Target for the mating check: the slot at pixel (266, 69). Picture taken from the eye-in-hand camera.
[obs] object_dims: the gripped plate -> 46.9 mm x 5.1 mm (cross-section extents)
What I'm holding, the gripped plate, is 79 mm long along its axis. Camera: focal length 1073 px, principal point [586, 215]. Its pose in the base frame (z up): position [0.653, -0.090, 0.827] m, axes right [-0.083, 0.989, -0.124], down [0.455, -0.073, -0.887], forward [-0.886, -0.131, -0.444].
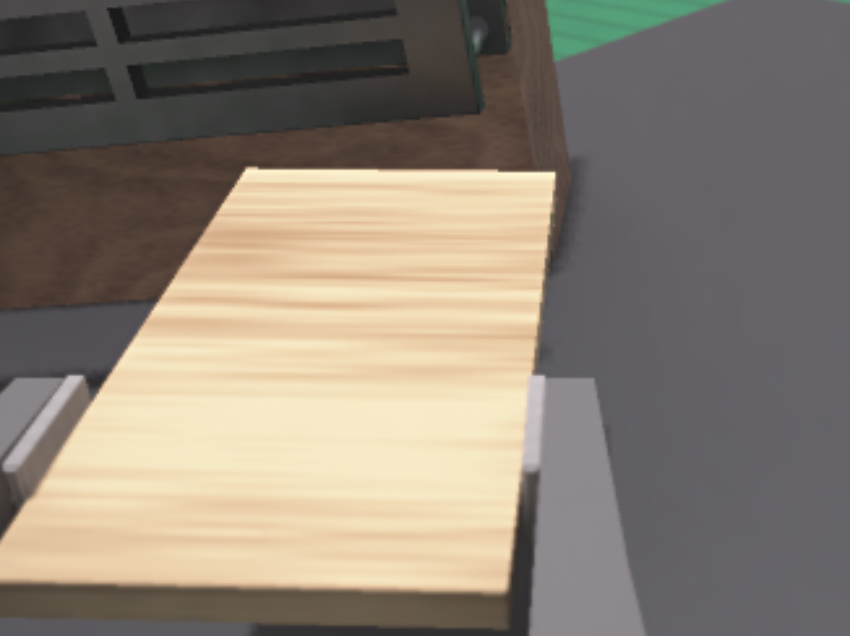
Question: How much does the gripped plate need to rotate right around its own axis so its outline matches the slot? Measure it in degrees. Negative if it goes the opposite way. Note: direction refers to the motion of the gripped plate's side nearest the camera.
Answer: -7
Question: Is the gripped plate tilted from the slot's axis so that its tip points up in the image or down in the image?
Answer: Up
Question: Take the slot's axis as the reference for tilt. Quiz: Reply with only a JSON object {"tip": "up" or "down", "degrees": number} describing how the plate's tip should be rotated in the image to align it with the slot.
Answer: {"tip": "down", "degrees": 3}
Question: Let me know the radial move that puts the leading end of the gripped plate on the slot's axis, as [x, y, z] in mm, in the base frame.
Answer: [0.0, -25.2, 13.9]
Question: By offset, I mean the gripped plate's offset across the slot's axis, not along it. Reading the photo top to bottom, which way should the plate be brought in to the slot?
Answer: Toward the top
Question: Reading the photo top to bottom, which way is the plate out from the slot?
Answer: Toward the bottom
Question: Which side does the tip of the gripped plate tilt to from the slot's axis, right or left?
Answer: Left
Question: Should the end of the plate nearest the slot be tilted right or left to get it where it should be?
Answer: right
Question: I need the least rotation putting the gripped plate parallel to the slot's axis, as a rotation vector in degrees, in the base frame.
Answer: [0, -3, -3]
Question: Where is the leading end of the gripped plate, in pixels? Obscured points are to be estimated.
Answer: [402, 184]
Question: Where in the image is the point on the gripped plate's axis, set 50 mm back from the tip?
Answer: [322, 395]
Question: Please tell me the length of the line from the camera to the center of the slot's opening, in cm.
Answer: 18.7 cm
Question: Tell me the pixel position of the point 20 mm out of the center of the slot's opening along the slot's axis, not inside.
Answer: [219, 114]
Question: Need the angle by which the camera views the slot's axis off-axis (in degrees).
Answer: 29 deg
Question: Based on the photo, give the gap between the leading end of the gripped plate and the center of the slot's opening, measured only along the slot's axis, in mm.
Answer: 20 mm
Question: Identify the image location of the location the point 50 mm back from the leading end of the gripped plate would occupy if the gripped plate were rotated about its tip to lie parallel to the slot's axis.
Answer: [295, 378]
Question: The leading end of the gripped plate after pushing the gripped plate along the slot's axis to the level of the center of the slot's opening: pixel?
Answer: [429, 134]
